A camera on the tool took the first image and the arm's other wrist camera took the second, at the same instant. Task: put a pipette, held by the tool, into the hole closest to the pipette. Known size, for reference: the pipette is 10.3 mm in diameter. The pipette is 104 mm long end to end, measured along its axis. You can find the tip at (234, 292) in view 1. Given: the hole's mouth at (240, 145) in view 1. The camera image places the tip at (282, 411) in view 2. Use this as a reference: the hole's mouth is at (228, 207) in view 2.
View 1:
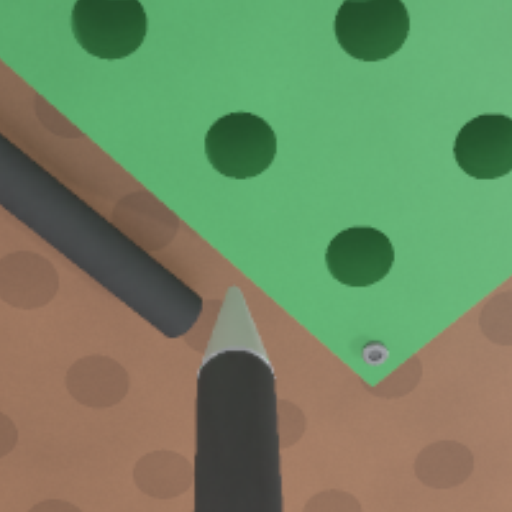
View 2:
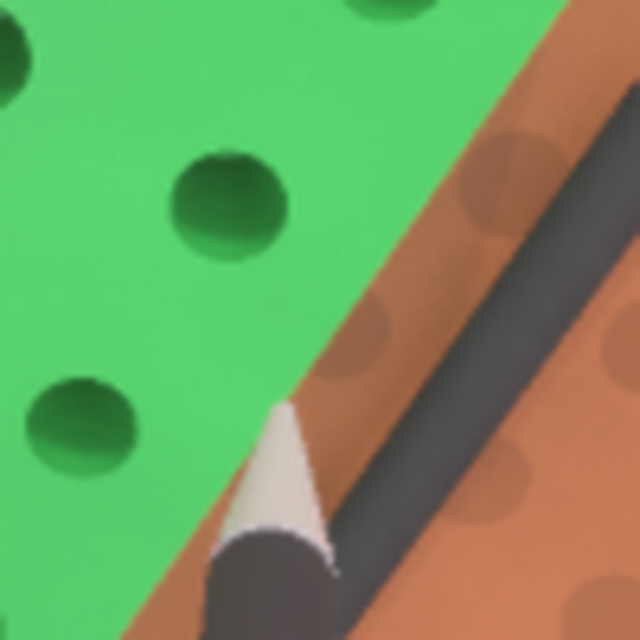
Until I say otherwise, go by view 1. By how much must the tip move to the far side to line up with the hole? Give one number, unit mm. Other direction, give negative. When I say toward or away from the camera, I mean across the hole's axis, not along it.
-3.7
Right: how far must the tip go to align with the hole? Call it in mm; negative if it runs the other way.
1.7
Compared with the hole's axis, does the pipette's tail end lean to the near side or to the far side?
Near side
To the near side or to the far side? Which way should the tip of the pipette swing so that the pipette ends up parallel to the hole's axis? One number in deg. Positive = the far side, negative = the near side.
-4
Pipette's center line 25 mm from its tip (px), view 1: (235, 374)
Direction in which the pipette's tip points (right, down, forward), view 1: [-0.05, -0.53, 0.85]
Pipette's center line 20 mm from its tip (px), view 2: (274, 532)
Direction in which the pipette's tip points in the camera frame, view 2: [0.02, -0.60, 0.80]
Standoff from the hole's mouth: 42.0 mm
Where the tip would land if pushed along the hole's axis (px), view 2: (268, 214)
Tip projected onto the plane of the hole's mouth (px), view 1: (230, 166)
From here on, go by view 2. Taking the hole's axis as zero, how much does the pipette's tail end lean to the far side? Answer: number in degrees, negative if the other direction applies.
1
